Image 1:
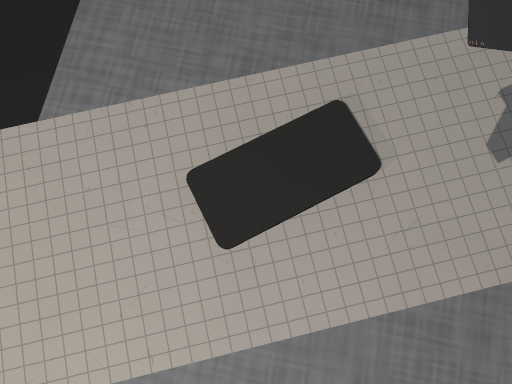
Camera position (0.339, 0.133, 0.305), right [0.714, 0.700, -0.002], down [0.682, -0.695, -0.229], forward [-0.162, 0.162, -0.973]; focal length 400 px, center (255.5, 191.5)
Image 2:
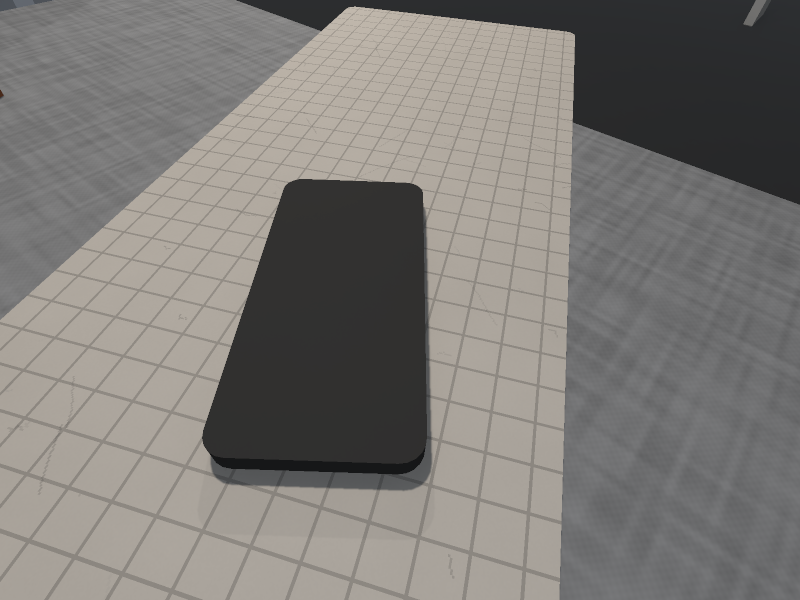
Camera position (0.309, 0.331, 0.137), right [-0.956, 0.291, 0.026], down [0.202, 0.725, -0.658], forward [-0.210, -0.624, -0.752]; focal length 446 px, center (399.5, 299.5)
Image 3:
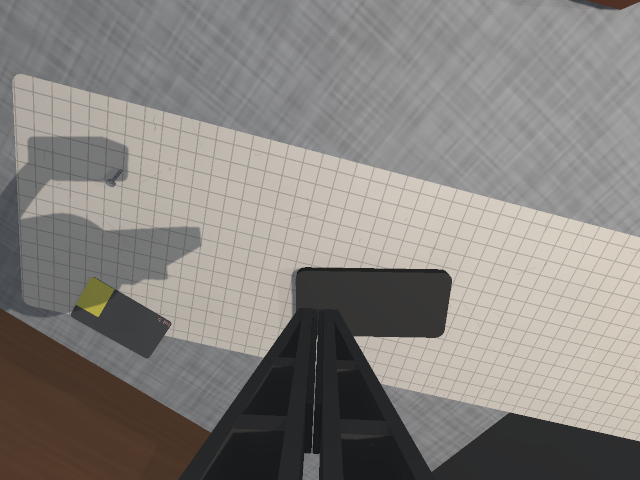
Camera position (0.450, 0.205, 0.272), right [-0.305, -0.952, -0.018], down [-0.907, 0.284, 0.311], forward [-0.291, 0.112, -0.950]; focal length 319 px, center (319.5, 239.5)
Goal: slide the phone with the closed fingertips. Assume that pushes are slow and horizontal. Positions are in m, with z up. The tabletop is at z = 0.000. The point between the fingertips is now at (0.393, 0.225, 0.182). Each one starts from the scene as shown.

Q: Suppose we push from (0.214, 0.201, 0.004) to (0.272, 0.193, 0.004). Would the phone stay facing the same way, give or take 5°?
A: No.

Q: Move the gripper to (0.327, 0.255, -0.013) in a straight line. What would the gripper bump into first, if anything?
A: The phone

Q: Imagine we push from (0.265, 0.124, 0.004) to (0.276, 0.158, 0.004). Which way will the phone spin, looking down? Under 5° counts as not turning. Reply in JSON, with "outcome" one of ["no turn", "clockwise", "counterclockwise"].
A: {"outcome": "no turn"}

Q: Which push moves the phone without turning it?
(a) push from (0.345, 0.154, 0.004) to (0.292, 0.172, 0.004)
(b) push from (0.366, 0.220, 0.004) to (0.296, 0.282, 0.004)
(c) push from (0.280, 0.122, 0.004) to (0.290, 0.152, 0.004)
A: (c)

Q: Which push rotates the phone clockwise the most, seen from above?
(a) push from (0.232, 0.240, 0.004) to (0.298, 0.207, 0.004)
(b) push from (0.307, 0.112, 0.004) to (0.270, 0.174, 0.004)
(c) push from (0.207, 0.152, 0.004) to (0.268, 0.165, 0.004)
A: (b)

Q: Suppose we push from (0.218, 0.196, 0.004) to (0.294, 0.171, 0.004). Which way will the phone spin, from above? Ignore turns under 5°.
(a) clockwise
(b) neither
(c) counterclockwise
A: c

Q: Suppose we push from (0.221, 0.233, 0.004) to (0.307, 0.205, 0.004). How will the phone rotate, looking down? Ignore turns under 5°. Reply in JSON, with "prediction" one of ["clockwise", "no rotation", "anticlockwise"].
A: {"prediction": "no rotation"}

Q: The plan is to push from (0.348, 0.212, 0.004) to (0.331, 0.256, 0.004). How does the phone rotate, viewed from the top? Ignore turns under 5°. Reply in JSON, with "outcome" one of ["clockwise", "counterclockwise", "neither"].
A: {"outcome": "counterclockwise"}

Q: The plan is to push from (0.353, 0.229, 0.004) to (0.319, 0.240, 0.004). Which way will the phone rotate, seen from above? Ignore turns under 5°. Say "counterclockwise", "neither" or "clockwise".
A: counterclockwise
